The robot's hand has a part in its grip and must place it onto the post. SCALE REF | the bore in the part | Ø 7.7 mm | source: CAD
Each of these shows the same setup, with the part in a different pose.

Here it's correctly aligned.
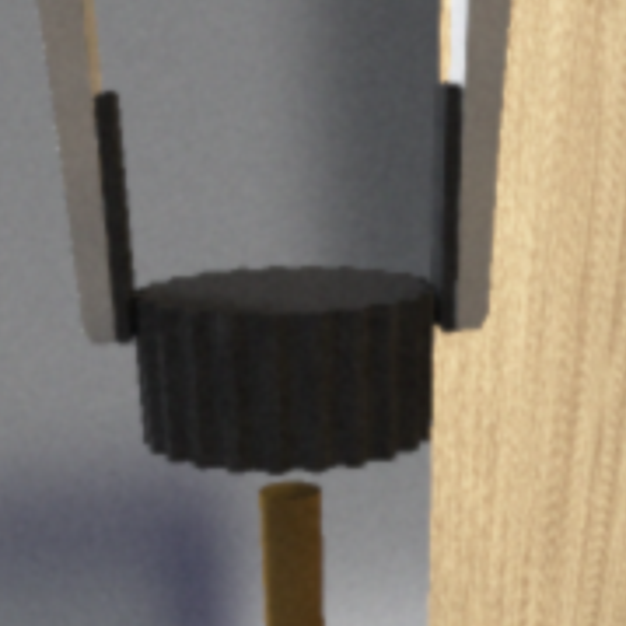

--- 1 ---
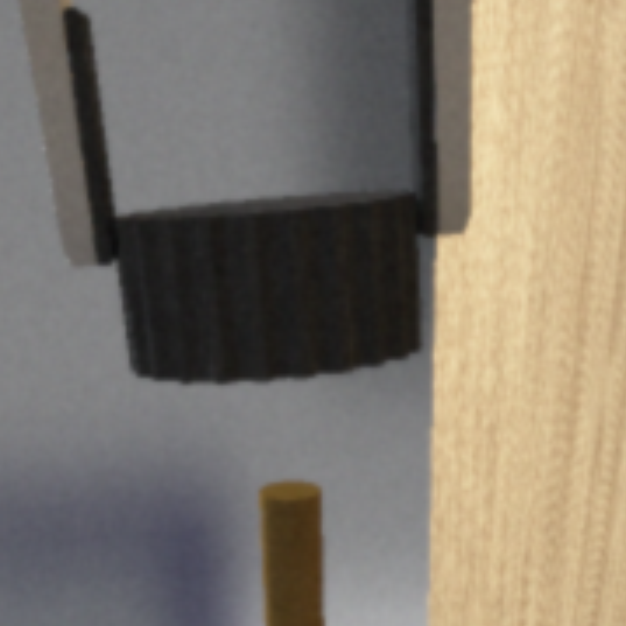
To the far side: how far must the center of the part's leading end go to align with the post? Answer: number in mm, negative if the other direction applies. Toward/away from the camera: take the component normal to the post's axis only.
-3
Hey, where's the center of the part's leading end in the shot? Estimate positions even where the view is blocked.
(276, 356)
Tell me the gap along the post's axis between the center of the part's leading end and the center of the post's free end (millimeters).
15

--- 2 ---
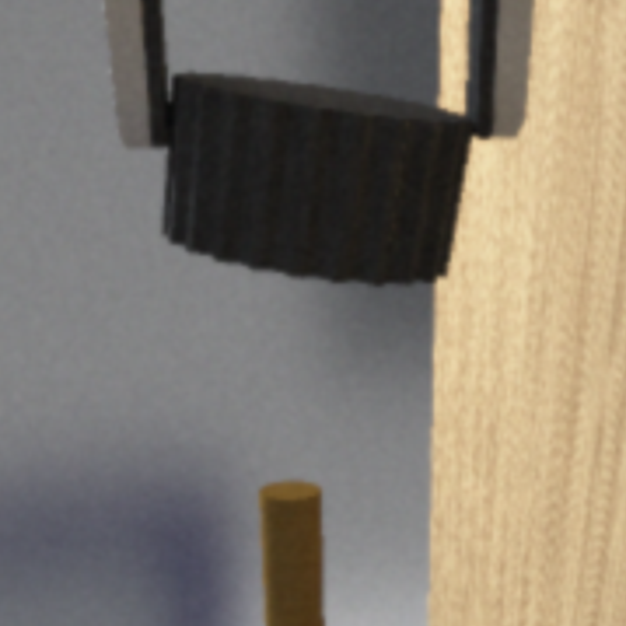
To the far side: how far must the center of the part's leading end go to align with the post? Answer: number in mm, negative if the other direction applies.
-10
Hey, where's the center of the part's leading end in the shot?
(306, 251)
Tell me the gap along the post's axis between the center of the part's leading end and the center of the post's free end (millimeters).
25

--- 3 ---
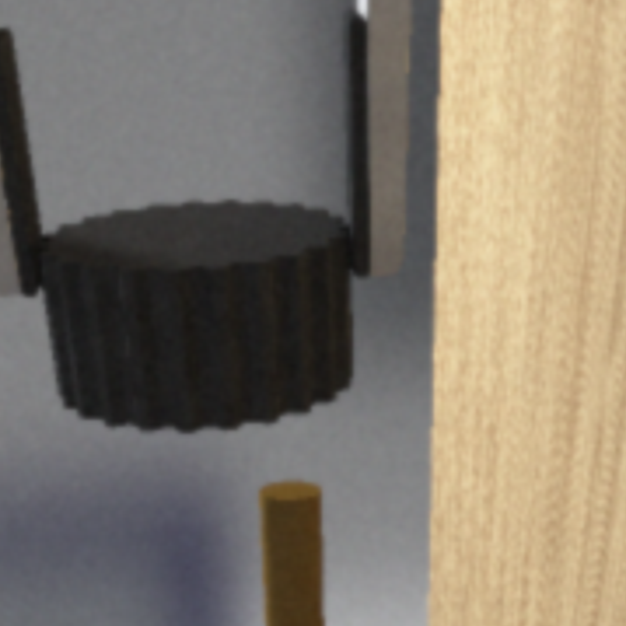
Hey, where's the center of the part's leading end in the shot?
(206, 382)
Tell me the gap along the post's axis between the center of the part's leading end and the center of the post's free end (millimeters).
13

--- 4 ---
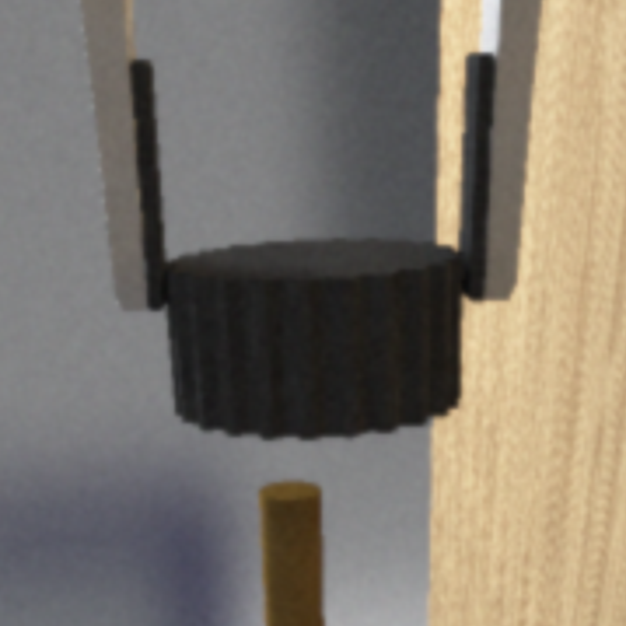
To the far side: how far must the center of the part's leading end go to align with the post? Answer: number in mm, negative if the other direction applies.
-3
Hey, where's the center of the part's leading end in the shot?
(317, 403)
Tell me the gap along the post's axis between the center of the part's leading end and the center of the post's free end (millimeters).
9

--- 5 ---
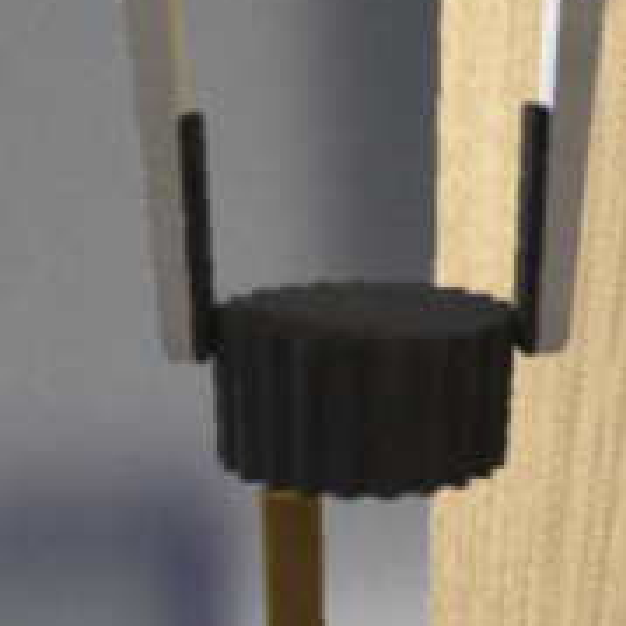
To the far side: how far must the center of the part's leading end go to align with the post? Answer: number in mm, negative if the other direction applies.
2
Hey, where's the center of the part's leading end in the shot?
(361, 453)
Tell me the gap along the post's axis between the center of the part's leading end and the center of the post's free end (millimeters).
5

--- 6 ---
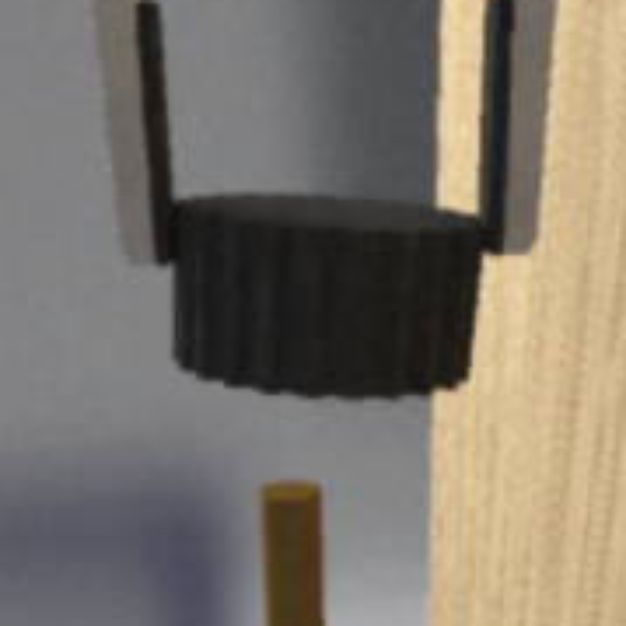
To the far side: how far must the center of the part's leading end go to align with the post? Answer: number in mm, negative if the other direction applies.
1
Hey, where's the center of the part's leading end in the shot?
(321, 365)
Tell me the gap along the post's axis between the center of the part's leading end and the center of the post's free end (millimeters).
15

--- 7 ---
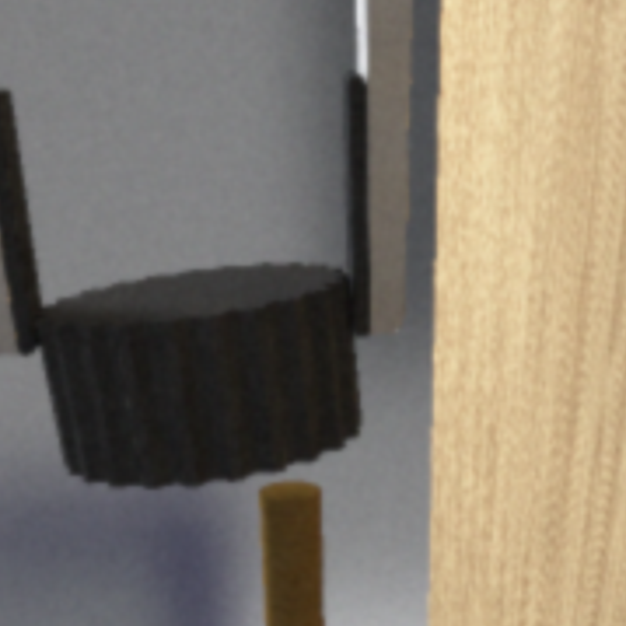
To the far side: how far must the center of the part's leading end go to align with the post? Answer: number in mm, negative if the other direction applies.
6
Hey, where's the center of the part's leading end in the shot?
(213, 442)
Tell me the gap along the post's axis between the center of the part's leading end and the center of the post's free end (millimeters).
8
